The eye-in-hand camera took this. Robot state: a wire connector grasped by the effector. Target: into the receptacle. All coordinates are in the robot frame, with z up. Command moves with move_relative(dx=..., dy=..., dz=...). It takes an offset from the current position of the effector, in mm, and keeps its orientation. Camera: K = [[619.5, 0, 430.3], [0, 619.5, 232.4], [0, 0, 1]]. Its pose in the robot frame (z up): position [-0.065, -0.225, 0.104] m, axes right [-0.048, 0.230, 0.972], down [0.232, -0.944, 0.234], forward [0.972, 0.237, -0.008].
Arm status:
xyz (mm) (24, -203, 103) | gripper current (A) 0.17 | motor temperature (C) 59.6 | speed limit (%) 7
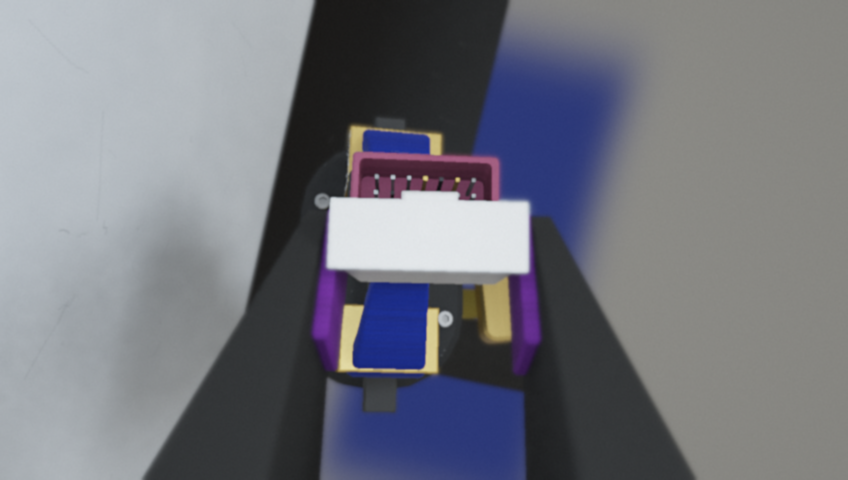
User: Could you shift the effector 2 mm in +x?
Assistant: move_relative(dx=2, dy=0, dz=0)

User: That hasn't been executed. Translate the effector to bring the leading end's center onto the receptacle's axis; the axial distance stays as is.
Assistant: move_relative(dx=0, dy=14, dz=-4)
